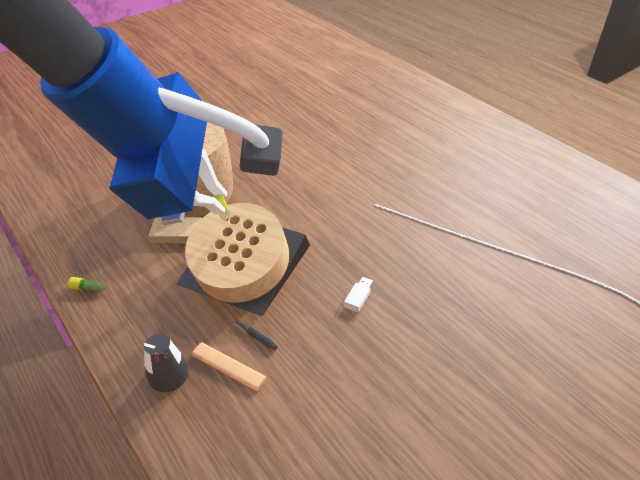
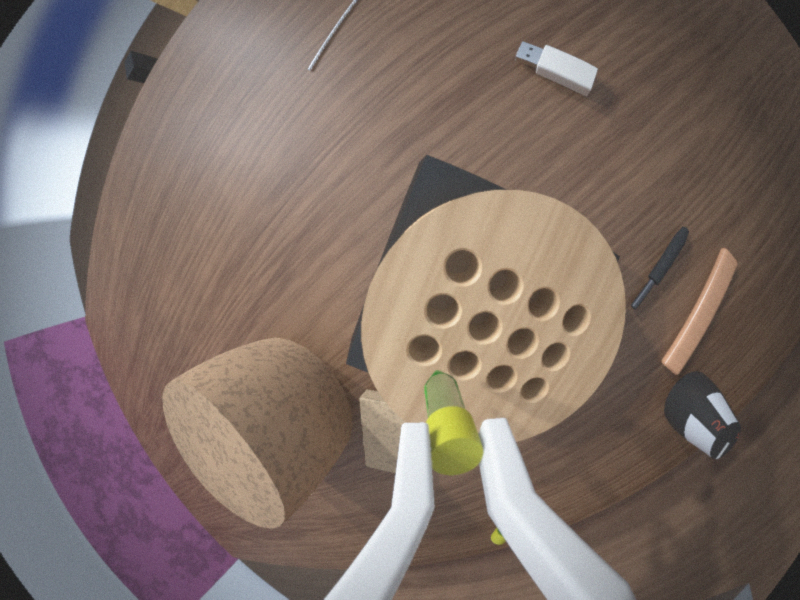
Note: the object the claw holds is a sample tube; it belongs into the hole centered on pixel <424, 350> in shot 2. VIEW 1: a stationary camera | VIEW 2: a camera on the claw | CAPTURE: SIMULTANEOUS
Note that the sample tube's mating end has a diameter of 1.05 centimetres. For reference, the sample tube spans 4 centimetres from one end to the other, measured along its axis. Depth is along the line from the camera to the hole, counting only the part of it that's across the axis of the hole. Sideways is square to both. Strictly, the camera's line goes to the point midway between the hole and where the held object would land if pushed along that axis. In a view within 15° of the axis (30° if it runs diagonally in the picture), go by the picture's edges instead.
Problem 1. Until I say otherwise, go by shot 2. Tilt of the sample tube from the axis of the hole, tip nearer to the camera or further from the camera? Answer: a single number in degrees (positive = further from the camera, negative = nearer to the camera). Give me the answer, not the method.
1
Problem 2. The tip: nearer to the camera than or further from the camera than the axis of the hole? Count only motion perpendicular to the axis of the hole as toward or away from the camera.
Further
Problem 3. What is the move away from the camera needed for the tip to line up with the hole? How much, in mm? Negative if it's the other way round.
-5.4
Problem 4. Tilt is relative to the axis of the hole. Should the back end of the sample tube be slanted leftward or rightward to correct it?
It should be slanted leftward.
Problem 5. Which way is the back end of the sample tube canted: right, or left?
It's canted right.
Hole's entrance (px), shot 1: [234, 219]
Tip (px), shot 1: [227, 220]
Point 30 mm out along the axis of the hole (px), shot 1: [226, 203]
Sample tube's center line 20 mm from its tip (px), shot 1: [222, 210]
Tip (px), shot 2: [437, 373]
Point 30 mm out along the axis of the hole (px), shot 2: [423, 402]
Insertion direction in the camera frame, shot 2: [0.08, -0.30, 0.95]
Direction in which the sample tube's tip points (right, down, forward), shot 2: [0.00, -0.27, 0.96]
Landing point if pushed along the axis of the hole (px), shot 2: [436, 363]
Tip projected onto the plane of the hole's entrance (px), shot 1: [228, 223]
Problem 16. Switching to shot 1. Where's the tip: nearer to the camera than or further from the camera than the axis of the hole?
Nearer
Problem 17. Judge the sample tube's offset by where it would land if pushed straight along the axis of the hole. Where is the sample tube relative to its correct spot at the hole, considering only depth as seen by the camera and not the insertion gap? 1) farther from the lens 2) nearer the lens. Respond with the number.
2
